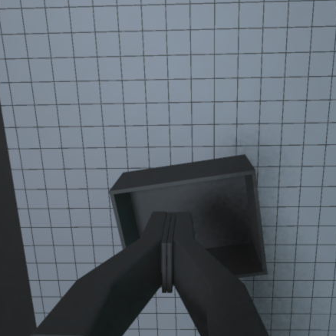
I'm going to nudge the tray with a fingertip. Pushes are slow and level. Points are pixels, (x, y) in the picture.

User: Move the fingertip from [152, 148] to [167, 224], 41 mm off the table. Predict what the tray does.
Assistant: It slides, and turns counterclockwise by about 20° (seen from above).
